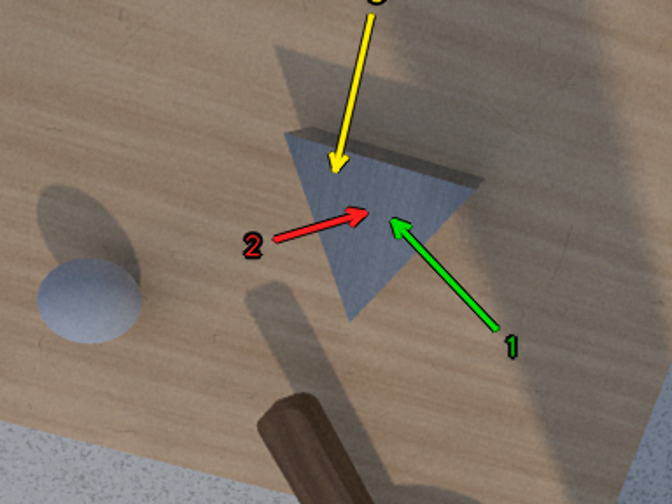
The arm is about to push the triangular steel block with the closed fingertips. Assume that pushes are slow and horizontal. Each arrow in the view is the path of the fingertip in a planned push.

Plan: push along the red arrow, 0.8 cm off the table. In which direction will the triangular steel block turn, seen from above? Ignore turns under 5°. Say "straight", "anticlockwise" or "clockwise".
straight
